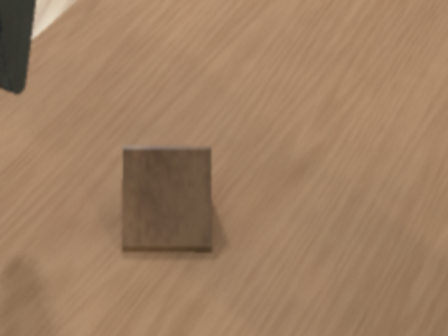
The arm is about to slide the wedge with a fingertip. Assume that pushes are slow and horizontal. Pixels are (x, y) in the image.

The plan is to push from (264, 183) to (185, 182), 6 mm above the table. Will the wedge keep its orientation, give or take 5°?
No.
